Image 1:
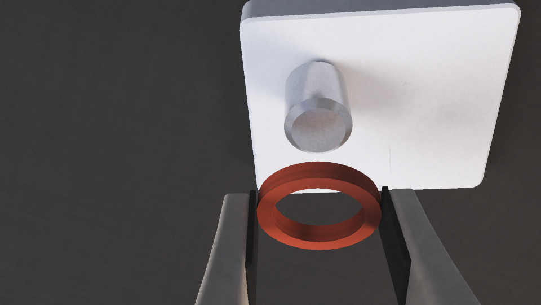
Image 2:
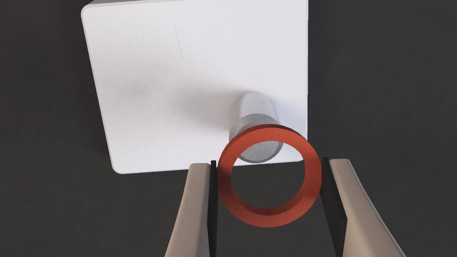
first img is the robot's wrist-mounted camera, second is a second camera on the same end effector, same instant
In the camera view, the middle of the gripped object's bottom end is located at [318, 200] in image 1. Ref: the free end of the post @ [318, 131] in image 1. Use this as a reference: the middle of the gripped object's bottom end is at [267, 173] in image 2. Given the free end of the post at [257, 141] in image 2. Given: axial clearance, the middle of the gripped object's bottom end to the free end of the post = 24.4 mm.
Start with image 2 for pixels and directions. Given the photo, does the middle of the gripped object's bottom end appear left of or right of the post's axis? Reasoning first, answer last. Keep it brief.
Leading end at [267, 173], post at [257, 141]
Gap along the axis ≈ 24.4 mm
Pushed straight on, it lands at [260, 135]
Its miss has a component of 4.1 px right
Scale that way ≈ 3.06 px/mm
Offset = 4.1 / 3.06 = 1.3 mm
Answer: right
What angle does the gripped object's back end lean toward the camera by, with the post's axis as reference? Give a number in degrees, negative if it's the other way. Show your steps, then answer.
Leading end at [267, 173]
10 mm back along its center line: [272, 186]
If it were straight, that would be at [271, 192]
The difference has a component of 5.9 px toward the camera
At about 3.3 px/mm, that's 5.9 / 3.3 = 1.8 mm
Its back end leans asin(1.8 / 10) = 10° that way, so its leading end points away from the camera
Answer: 10
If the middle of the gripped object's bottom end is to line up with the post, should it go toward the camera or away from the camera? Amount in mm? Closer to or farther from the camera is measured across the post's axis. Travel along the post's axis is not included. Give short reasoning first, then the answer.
Image 2: leading end at [267, 173], post at [257, 141]
Image 1: leading end at [318, 200], post at [318, 131]
Let g be the gap along the axis, d the offset away from image 2's camera, and s the offset to the right in image 2
s ≈ 1.4 mm
In image 2 it looks 9.1 mm out along the axis: 0.45 g + 0.89 d - 0.01 s = 9.1
In image 1 it looks 15.9 mm out along the axis: 0.58 g - 0.81 d + 0.07 s = 15.9
Solving: g = 24.4 mm, d = -2.1 mm
Answer: away, 2.1 mm
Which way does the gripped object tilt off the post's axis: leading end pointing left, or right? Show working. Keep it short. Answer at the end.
Leading end at [267, 173]
10 mm back along its center line: [272, 186]
If it were straight, that would be at [271, 192]
The difference has a component of 2.6 px right
At about 3.91 px/mm, that's 2.6 / 3.91 = 0.7 mm
Its back end leans asin(0.7 / 10) = 4° that way, so its leading end points left
Answer: left
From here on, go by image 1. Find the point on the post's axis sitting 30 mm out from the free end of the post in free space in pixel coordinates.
[324, 209]
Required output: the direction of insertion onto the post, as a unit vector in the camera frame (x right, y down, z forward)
[0.03, -0.62, 0.78]
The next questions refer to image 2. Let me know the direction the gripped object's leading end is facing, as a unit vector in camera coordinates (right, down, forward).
[-0.05, -0.25, 0.97]
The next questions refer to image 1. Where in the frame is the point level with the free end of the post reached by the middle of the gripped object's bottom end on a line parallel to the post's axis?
[314, 138]
